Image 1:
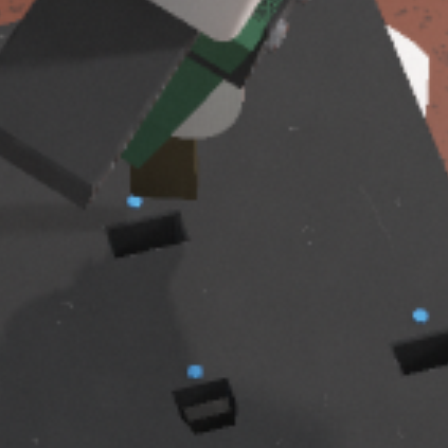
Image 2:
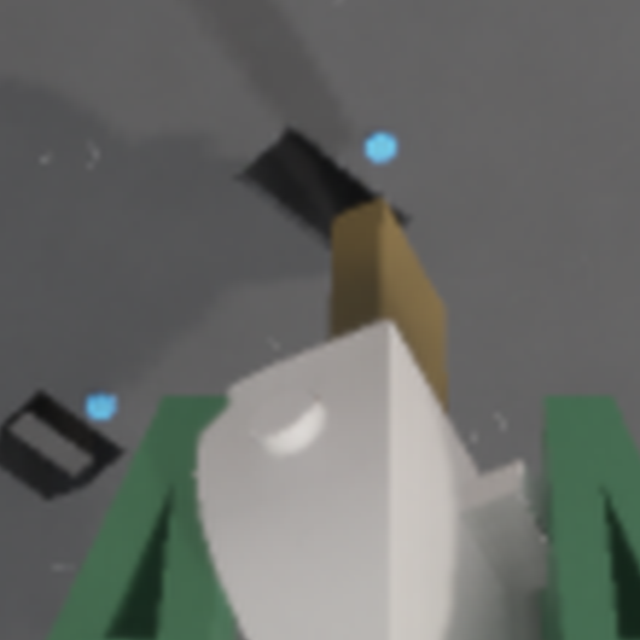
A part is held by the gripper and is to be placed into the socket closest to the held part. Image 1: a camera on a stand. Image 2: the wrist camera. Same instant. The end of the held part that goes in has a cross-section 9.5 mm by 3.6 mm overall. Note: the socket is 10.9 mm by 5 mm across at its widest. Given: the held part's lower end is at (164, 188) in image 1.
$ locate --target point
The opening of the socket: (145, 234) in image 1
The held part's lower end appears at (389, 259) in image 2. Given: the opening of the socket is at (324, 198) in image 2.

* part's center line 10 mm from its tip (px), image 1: (163, 152)
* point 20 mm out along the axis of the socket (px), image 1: (148, 158)
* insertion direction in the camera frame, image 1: [0.02, 0.66, 0.75]
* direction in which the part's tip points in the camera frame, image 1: [0.07, 0.63, 0.78]
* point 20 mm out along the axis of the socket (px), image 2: (336, 356)
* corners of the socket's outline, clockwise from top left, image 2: (242, 175), (290, 129), (404, 219), (356, 264)
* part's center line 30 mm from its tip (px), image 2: (389, 524)
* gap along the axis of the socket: 7.4 mm
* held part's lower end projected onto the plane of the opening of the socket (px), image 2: (382, 204)
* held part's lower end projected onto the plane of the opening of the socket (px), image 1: (163, 215)

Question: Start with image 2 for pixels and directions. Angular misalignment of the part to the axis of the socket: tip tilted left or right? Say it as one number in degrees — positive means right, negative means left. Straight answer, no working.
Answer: 3

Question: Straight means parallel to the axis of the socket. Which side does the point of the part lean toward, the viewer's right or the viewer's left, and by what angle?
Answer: The viewer's right, 3°

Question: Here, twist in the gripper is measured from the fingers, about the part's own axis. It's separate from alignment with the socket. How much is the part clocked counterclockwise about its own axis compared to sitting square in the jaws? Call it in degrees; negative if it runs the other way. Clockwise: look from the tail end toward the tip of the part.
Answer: 26

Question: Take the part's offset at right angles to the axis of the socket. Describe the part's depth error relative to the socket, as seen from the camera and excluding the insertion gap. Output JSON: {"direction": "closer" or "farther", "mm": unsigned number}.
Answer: {"direction": "farther", "mm": 1.0}

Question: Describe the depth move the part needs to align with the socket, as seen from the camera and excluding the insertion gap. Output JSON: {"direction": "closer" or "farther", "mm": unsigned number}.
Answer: {"direction": "closer", "mm": 1.0}

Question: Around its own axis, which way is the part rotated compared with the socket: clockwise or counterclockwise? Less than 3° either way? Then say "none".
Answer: clockwise
